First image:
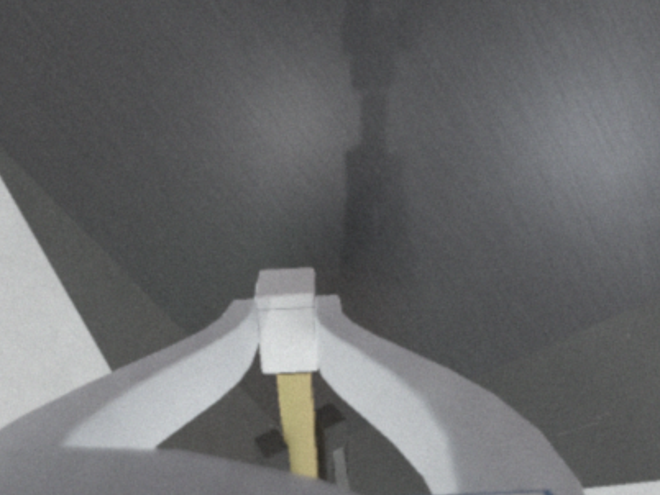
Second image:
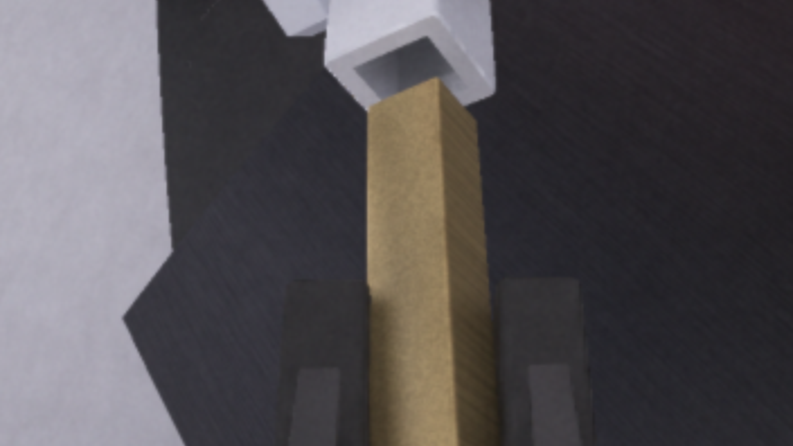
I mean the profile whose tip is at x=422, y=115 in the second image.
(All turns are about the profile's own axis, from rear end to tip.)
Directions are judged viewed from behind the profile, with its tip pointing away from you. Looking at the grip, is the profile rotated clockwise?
No
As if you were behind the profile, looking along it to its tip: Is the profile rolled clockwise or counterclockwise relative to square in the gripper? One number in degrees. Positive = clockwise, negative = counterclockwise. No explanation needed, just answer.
-30
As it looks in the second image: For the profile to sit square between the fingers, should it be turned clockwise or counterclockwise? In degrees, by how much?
Clockwise, 30 degrees
